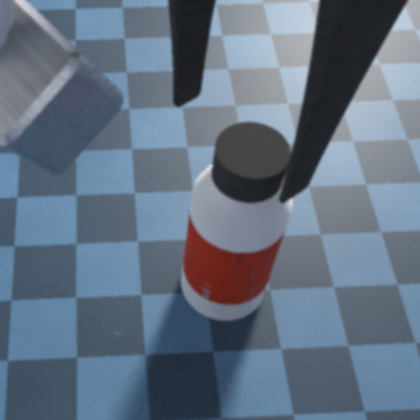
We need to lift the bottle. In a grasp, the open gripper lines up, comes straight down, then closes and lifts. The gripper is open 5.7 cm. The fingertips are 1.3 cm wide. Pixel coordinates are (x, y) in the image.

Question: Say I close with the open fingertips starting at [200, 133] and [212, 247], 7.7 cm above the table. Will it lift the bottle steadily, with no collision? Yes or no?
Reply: No
